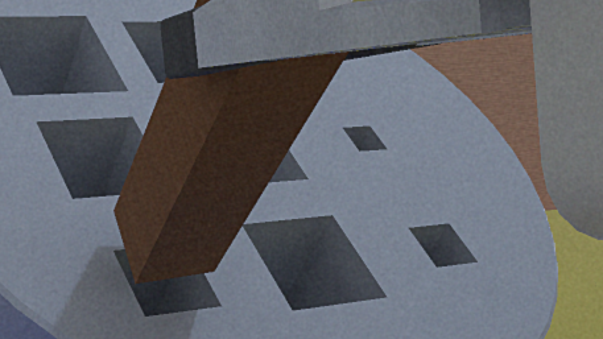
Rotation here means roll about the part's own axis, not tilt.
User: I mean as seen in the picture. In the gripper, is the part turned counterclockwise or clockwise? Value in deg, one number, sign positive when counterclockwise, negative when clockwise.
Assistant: 0

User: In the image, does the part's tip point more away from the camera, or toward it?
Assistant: Away

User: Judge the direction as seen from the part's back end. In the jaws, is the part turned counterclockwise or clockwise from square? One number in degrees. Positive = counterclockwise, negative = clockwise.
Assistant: 0
